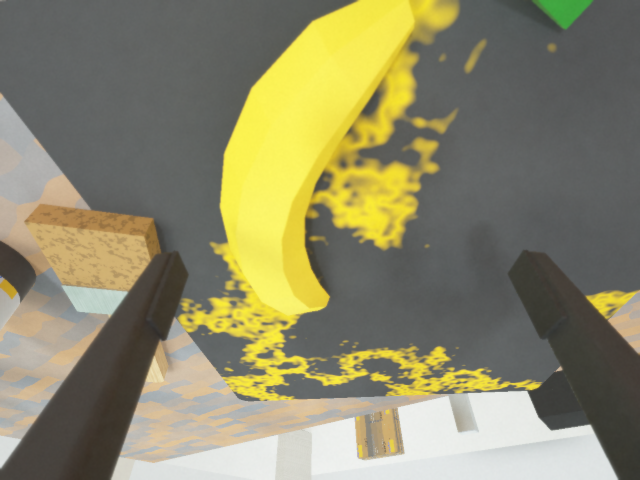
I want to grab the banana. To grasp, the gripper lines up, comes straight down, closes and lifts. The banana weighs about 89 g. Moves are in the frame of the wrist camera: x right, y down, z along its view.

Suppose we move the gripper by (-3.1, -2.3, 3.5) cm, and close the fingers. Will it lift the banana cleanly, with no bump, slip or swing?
Yes

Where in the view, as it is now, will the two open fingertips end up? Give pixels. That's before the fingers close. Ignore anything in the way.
(143, 203) and (392, 202)
